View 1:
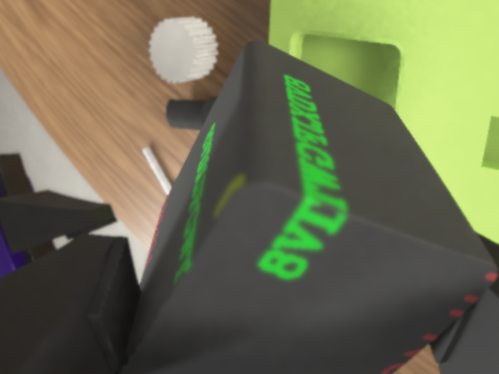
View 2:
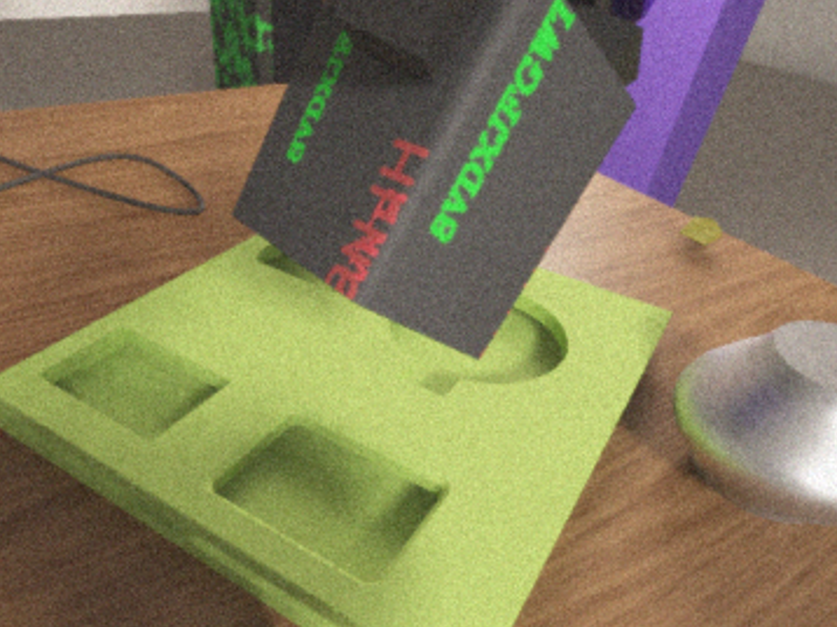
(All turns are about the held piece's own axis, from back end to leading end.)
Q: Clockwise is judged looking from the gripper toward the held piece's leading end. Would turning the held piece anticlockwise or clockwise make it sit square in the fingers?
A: anticlockwise

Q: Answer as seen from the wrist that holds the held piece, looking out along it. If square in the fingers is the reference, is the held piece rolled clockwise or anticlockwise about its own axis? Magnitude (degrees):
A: clockwise, 27°

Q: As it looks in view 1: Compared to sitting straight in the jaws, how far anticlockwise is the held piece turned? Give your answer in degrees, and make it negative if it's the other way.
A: -27
